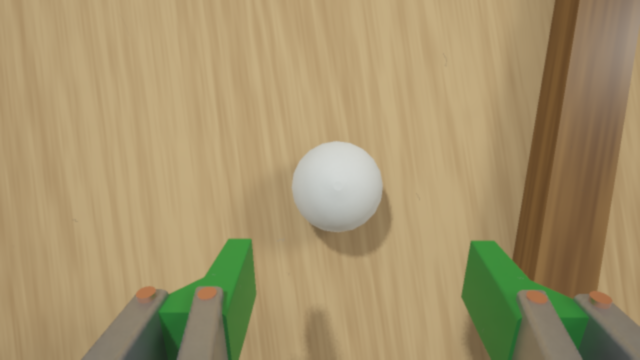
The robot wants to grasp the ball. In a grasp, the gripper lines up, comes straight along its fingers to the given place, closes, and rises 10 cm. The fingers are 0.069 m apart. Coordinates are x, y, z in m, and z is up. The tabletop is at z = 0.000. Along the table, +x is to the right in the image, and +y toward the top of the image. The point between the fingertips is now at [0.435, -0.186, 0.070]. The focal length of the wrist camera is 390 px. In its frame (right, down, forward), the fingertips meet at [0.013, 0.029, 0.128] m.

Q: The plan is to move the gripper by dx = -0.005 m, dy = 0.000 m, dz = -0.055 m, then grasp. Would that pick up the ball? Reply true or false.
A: false

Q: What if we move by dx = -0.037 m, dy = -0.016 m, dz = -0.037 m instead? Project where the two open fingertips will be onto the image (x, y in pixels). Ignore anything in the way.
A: [185, 288] and [347, 289]

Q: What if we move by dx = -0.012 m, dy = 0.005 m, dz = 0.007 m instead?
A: [211, 256] and [433, 258]

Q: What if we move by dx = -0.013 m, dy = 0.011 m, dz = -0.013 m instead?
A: [224, 231] and [415, 232]

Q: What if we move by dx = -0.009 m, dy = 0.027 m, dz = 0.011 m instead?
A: [217, 185] and [446, 187]
